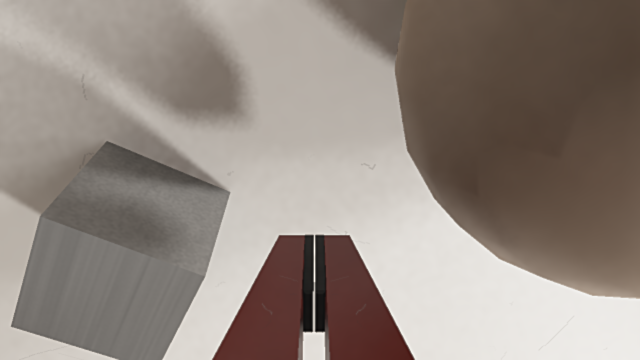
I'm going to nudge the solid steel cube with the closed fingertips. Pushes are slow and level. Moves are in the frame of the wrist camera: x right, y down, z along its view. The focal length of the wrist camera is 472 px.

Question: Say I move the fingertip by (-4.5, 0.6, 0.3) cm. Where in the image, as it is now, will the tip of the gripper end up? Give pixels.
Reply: (109, 277)

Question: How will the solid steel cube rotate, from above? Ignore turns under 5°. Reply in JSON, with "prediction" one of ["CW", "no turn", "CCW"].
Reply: {"prediction": "CCW"}

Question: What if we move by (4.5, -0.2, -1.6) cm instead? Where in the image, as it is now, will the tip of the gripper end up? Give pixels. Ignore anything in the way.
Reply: (563, 257)
